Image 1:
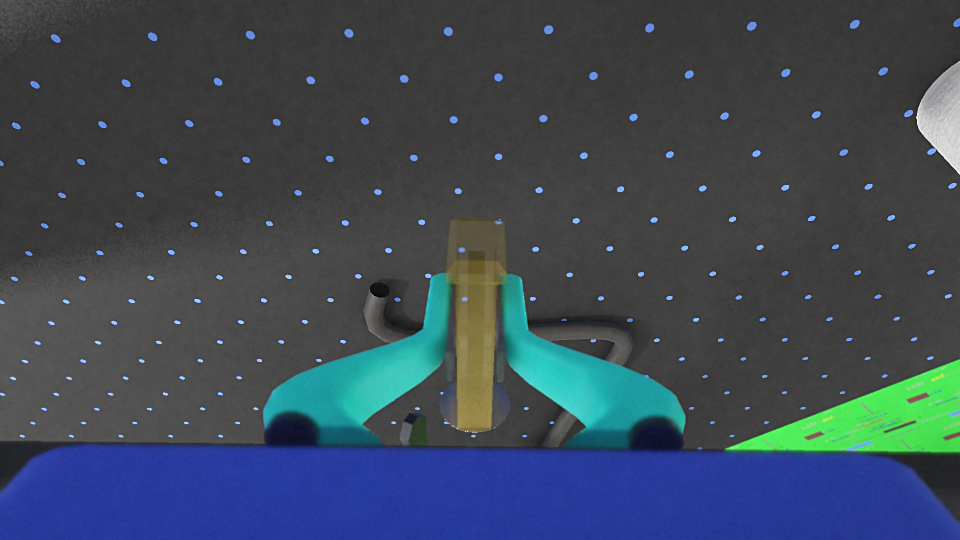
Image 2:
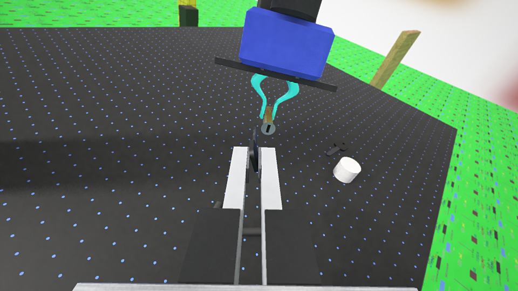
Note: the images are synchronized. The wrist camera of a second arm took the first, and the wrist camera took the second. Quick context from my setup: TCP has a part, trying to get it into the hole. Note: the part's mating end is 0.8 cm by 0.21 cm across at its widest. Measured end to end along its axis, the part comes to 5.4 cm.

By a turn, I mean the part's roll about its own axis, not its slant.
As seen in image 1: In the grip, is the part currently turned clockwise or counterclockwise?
clockwise
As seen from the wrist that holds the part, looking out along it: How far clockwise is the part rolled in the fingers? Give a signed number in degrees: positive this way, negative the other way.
-14
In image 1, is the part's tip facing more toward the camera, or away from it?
toward
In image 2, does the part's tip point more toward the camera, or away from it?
away
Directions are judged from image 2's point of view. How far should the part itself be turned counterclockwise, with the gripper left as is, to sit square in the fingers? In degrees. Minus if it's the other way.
-14
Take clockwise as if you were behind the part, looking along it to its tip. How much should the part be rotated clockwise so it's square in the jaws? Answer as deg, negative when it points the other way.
14
